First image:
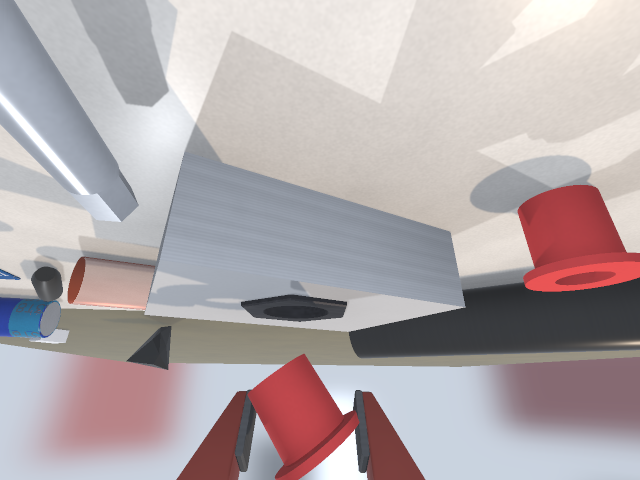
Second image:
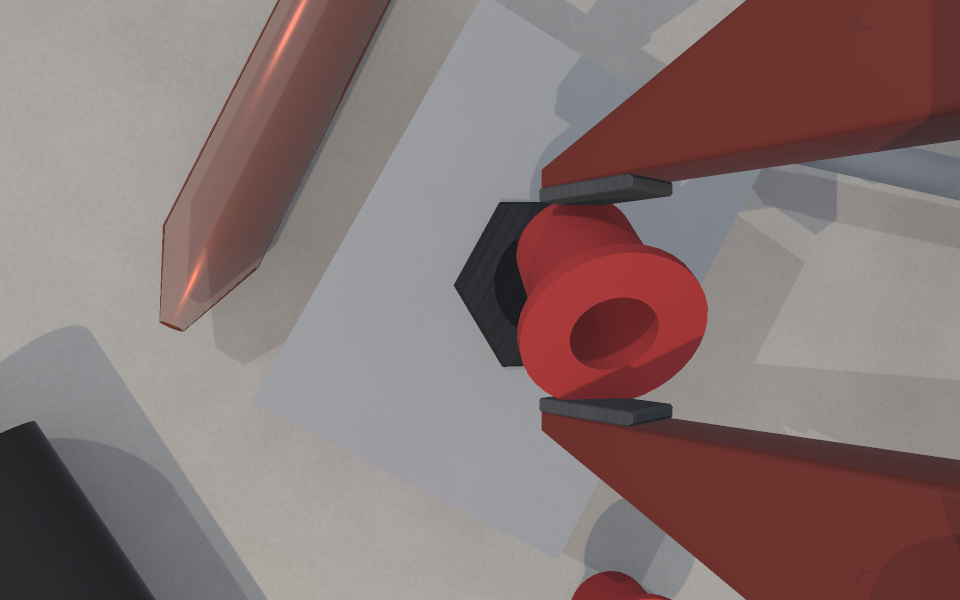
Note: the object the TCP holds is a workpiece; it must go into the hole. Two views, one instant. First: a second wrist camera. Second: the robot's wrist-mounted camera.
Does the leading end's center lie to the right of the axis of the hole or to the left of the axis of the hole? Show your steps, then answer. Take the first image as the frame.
Leading end at (277, 373), hole at (296, 312)
Gap along the axis ≈ 15.8 mm
Pushed straight in, it lands at (280, 312)
Its miss has a component of 15.9 px to the left
Scale that way ≈ 3.55 px/mm
Offset = 15.9 / 3.55 = 4.5 mm
So: Left

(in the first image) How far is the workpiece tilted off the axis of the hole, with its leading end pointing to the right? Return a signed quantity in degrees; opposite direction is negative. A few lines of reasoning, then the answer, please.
Leading end at (277, 373)
20 mm back along its center line: (320, 449)
If it were straight, that would be at (272, 467)
The difference has a component of 48.1 px to the right
At about 4.24 px/mm, that's 48.1 / 4.24 = 11.3 mm
Its rear end leans asin(11.3 / 20) = 34° that way, so its leading end points to the left
So: -34

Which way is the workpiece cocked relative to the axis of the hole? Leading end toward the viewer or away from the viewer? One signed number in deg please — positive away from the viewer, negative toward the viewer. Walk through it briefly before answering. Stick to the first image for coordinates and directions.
If it were straight, the workpiece would be seen about 89° from end-on
It's seen about 85° from end-on
Its rear end leans 89 - 85 = 4° toward the viewer, so its leading end points away from the viewer
So: 4
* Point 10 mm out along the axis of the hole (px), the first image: (294, 350)
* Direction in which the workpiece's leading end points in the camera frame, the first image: [-0.57, -0.74, 0.36]
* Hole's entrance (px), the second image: (548, 283)
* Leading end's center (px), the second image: (575, 250)
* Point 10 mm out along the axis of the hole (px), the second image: (564, 282)
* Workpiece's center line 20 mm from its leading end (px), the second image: (614, 334)
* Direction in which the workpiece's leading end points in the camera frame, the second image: [-0.12, -0.57, 0.81]
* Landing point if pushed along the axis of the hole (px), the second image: (548, 257)

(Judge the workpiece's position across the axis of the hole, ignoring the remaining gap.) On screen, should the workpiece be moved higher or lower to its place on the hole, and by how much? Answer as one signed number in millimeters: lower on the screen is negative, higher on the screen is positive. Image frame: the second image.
-4.5 mm

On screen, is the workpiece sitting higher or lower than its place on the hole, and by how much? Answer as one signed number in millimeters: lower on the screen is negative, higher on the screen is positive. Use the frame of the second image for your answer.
+4.5 mm
